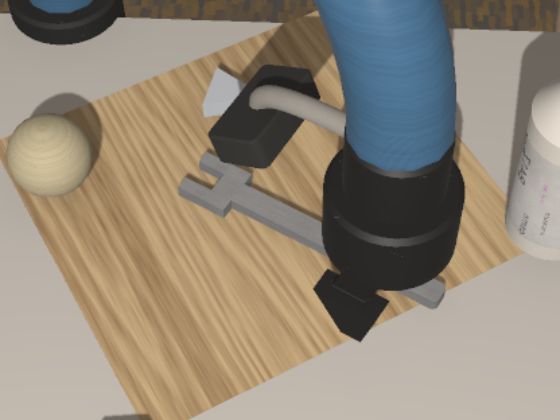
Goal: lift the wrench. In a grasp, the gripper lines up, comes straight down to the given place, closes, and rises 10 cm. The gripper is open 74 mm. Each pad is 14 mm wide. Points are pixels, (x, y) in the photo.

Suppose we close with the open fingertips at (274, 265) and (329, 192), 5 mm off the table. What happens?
It's held firmly, and lifts cleanly.
